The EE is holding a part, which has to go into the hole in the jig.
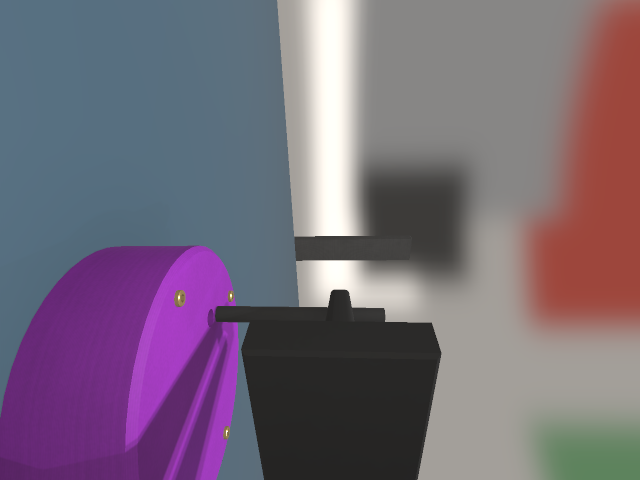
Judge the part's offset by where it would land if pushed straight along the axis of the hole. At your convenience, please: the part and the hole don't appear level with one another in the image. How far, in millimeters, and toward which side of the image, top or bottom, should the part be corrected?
Toward the bottom, 1.5 mm
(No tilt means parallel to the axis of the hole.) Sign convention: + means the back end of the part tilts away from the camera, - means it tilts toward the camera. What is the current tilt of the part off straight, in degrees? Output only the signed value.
+2
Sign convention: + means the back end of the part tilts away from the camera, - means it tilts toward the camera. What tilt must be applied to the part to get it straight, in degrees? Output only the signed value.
-2
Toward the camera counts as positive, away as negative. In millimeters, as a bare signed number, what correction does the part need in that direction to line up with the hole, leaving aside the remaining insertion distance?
6.8
